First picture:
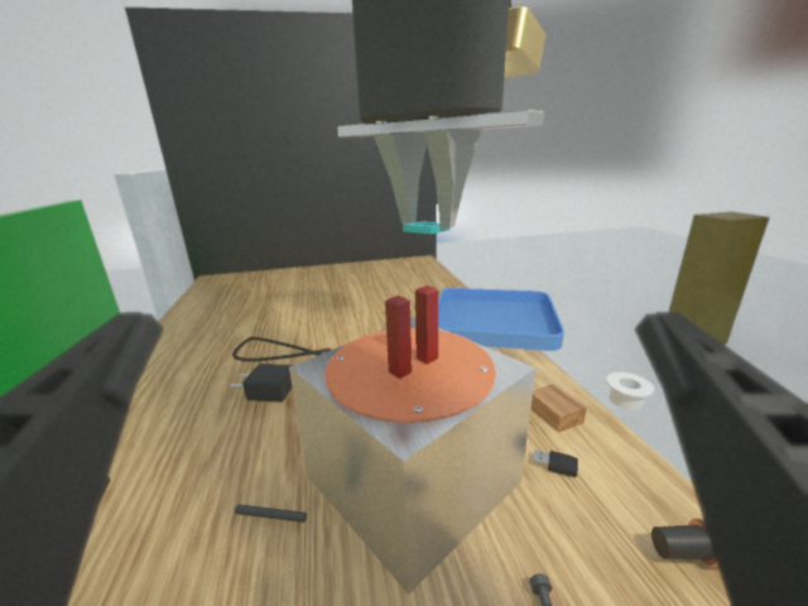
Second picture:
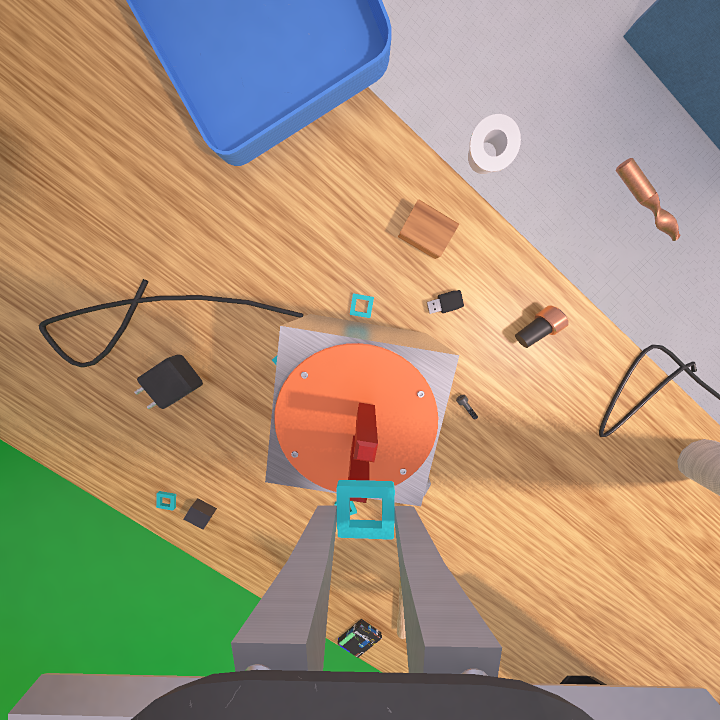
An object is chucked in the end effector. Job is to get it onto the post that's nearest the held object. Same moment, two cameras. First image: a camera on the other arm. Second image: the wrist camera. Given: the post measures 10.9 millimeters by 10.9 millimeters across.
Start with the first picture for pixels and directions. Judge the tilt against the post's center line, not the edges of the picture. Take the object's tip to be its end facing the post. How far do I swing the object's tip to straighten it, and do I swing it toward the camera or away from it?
4.8°, away from the camera
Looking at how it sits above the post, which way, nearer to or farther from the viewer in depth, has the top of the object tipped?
Away from the viewer
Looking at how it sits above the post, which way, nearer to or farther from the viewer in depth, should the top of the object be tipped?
Toward the viewer
